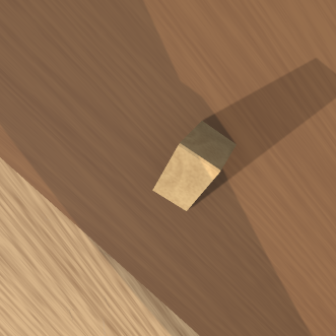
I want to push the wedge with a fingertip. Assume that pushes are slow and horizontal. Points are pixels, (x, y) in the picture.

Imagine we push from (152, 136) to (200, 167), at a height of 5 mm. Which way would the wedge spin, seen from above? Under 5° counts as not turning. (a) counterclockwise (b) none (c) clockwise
a
